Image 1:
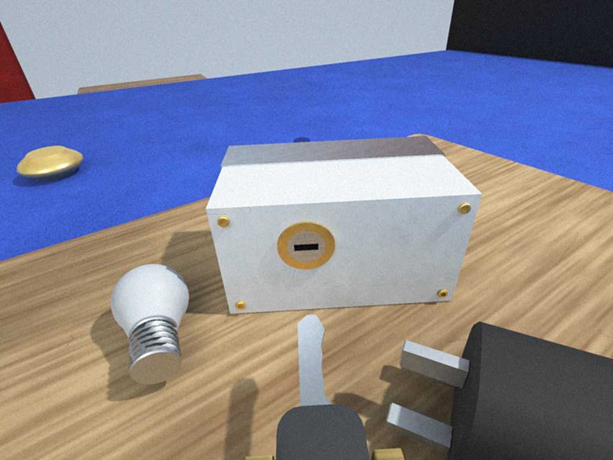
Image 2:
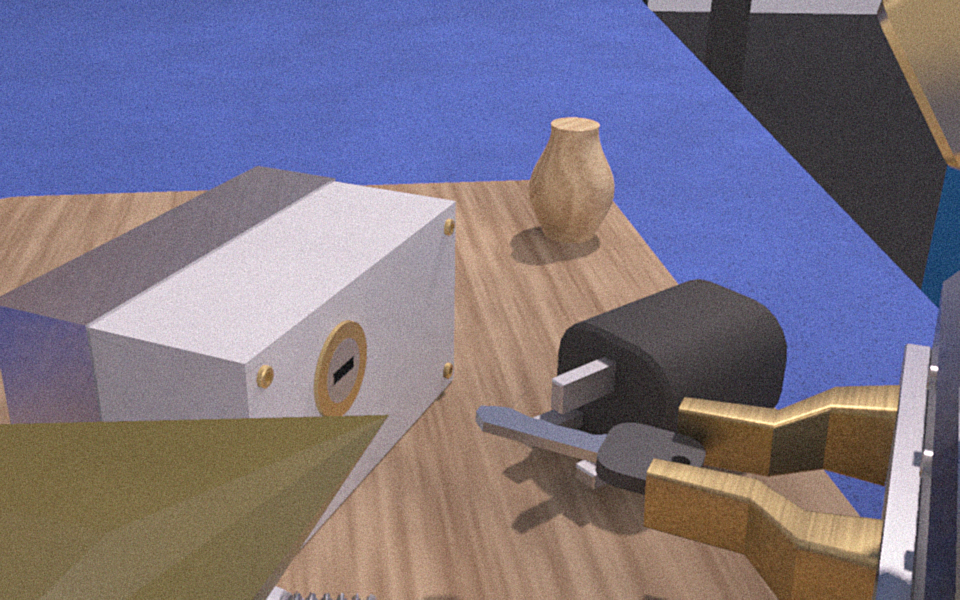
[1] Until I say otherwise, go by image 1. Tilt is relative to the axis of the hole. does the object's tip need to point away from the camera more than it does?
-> yes
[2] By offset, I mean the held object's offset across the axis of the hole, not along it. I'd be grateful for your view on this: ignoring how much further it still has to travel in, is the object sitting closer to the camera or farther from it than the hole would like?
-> farther
